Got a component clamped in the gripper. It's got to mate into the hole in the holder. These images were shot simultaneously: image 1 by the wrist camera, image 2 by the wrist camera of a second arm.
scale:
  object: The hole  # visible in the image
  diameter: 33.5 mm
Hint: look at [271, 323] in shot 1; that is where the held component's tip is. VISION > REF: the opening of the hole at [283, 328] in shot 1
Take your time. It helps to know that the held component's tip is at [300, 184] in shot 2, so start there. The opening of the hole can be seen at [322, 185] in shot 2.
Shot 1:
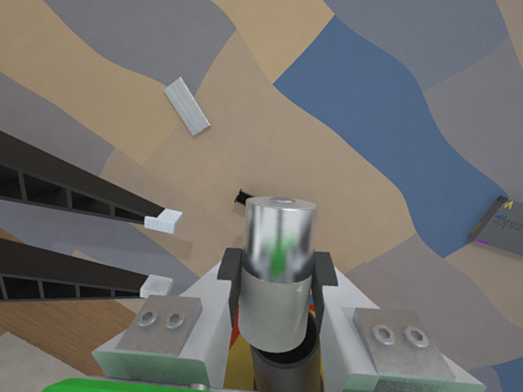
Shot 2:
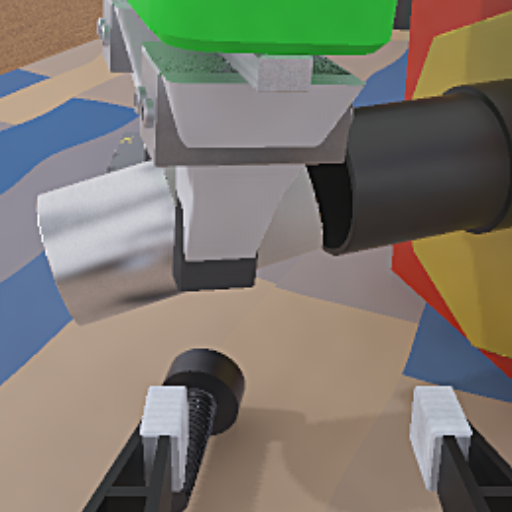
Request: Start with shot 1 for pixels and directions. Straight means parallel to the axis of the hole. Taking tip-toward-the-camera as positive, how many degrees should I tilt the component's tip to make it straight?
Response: -12.2 degrees

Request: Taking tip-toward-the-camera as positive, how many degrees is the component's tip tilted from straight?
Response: 12.2 degrees

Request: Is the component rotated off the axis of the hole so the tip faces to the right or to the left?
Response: left

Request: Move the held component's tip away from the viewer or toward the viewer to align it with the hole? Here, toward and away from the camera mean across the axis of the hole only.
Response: away

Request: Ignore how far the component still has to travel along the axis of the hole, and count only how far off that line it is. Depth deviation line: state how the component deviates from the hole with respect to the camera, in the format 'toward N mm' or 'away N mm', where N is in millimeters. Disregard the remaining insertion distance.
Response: toward 3.5 mm
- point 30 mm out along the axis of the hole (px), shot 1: [280, 283]
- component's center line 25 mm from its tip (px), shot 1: [275, 276]
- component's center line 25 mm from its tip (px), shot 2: [203, 215]
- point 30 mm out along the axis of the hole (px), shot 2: [211, 204]
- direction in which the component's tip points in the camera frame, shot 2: [0.95, -0.30, 0.08]
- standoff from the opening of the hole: 0.0086 m
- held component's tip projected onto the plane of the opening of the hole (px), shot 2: [332, 178]
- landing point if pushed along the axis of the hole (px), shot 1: [273, 336]
